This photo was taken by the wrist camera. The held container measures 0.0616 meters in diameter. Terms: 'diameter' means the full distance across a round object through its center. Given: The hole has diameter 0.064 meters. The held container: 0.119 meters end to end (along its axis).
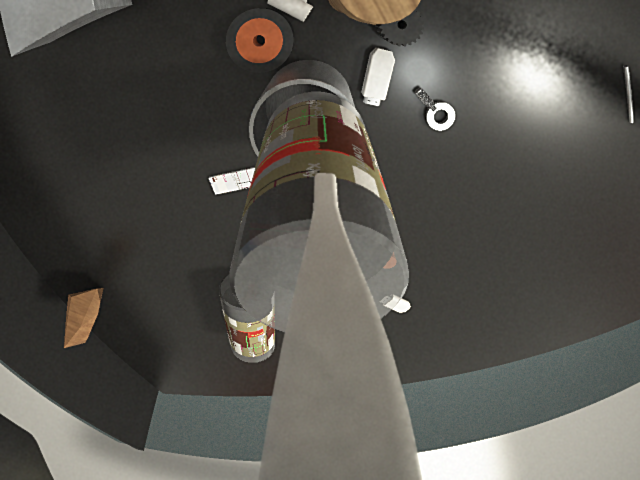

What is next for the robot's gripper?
Tilt the held container's tail end 2° toward the viewer, pivoting on its leading end. Move the held container 7.6 mm to the left and 1.6 mm toward the viewer. Then guide it straight in.

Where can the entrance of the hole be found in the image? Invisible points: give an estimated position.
(303, 133)

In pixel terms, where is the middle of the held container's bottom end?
(315, 137)

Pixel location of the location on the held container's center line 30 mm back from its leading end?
(316, 160)

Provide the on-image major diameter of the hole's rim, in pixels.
102 px

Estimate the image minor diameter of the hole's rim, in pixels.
93 px

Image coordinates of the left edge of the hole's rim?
(253, 130)

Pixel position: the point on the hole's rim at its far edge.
(300, 177)

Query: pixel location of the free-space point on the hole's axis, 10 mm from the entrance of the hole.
(303, 139)

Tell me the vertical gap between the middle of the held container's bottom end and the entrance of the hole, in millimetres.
1.6 mm

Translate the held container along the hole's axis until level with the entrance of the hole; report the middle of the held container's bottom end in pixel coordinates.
(315, 136)
